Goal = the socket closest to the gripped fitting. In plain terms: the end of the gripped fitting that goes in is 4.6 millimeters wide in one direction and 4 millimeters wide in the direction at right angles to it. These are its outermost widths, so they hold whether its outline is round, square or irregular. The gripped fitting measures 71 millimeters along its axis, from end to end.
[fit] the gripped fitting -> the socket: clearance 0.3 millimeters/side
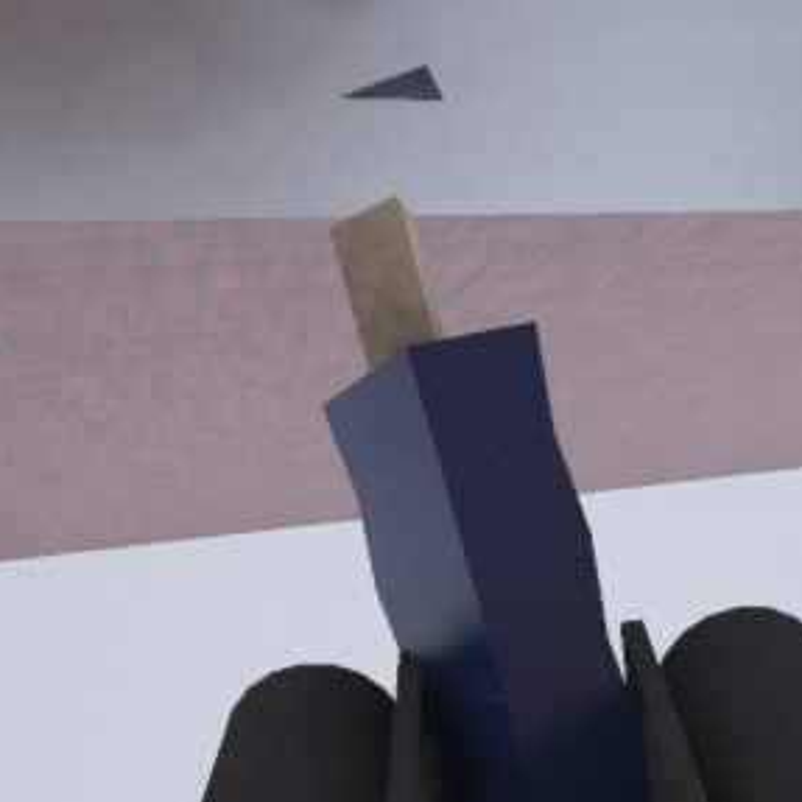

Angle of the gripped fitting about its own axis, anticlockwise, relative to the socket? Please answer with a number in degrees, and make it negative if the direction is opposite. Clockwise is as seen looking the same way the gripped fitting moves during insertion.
0
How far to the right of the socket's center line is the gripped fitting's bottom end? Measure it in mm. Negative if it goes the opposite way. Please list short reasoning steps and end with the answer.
Leading end at (379, 212), socket at (402, 88)
Gap along the axis ≈ 5.3 mm
Pushed straight in, it lands at (362, 96)
Its miss has a component of 40.3 px to the left
Scale that way ≈ 20.7 px/mm
Offset = 40.3 / 20.7 = 1.9 mm
Answer: -1.9
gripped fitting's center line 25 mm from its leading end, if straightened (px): (452, 714)
